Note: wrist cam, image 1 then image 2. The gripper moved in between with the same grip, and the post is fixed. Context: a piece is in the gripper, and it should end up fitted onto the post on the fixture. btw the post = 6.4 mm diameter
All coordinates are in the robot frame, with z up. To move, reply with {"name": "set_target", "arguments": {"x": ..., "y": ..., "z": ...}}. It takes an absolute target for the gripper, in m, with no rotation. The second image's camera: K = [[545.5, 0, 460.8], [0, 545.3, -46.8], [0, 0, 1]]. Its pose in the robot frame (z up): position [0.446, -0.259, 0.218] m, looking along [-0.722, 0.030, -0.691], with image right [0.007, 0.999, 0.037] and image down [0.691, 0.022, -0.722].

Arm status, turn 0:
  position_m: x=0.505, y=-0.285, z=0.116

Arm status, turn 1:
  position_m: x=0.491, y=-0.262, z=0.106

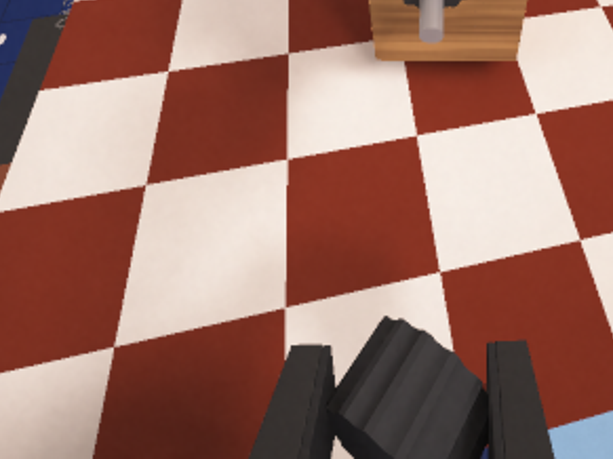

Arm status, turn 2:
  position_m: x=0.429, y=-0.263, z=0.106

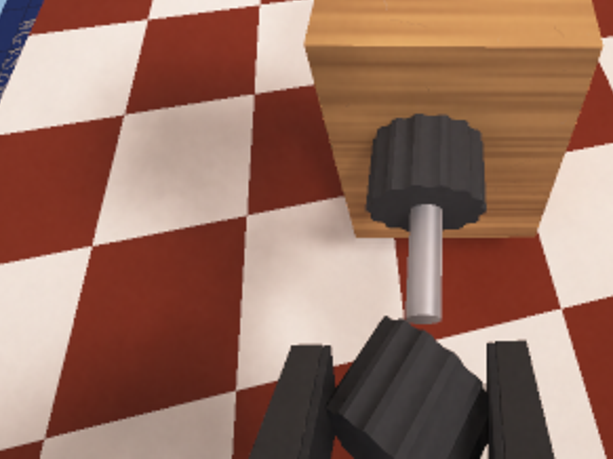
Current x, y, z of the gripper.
x=0.429, y=-0.263, z=0.106
